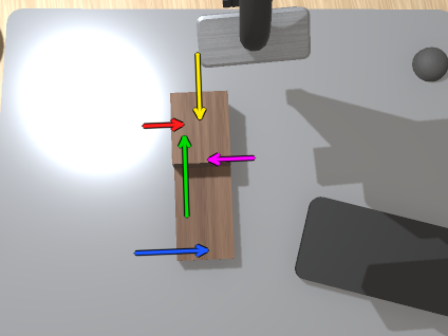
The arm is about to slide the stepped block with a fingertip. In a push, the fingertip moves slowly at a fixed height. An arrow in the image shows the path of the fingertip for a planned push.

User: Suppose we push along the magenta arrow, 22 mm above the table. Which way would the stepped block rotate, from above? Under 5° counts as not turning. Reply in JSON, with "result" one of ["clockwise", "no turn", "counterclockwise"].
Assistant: {"result": "no turn"}
